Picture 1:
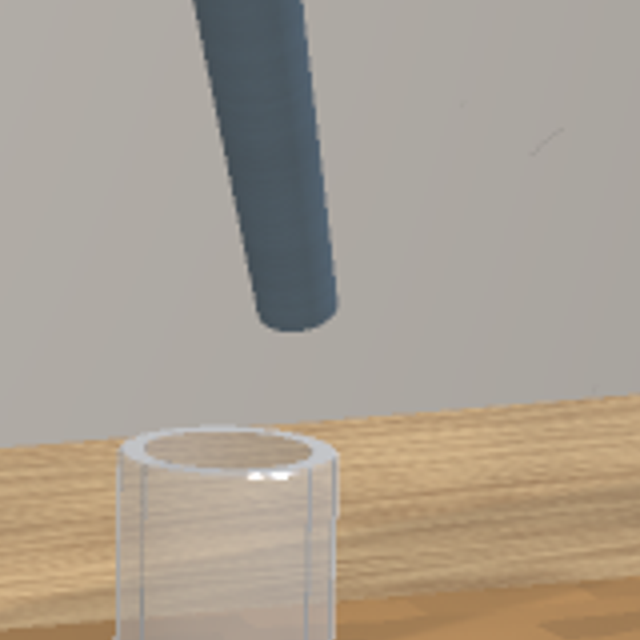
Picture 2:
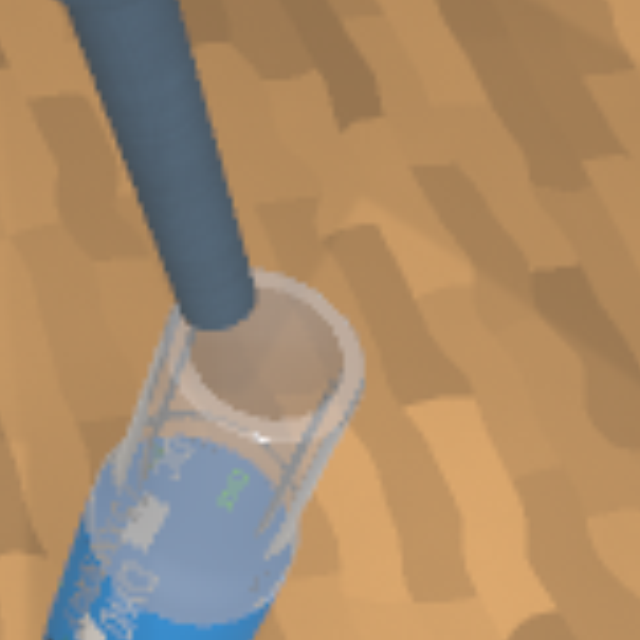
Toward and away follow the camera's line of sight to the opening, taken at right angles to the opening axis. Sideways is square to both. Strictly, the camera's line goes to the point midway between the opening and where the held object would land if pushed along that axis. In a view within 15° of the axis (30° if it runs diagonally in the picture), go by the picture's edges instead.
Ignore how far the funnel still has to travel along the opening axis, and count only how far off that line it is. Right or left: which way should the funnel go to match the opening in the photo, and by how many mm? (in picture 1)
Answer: Left, 6.3 mm
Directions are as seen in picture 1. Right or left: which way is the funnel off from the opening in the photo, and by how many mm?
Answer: Right, 6.3 mm
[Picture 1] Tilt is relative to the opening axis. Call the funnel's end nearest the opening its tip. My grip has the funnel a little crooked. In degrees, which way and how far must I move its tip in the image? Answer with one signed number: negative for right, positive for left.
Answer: 9°
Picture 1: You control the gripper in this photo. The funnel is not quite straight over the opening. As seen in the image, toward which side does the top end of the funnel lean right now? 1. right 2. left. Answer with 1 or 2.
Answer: 2
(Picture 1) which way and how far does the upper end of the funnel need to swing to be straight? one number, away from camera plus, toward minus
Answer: +26°
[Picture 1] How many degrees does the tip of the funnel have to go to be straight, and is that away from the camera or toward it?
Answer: 26°, toward the camera
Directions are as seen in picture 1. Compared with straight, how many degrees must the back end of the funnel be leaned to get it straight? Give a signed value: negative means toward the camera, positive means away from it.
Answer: +26°
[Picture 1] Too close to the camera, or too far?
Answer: Too close.
